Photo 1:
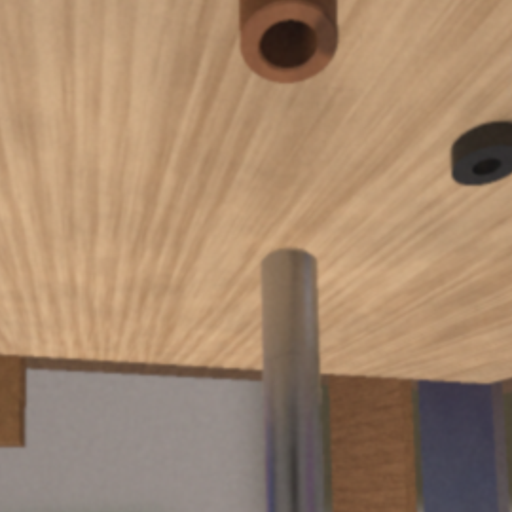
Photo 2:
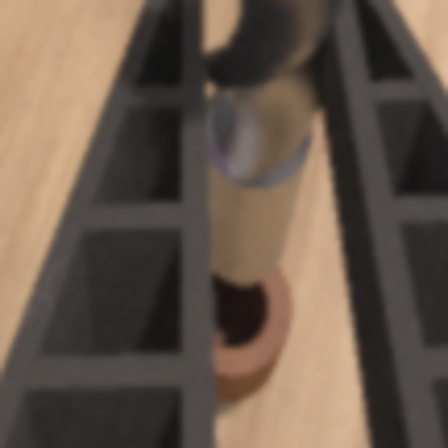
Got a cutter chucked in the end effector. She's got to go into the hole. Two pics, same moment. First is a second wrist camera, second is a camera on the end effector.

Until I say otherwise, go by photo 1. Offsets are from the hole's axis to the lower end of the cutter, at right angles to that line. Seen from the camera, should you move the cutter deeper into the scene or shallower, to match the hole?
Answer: Shallower

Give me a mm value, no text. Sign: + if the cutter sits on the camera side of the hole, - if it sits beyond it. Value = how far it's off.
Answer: -2

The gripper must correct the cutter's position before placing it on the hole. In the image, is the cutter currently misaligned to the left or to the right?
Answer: To the left

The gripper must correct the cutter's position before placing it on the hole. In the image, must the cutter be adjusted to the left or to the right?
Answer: To the right
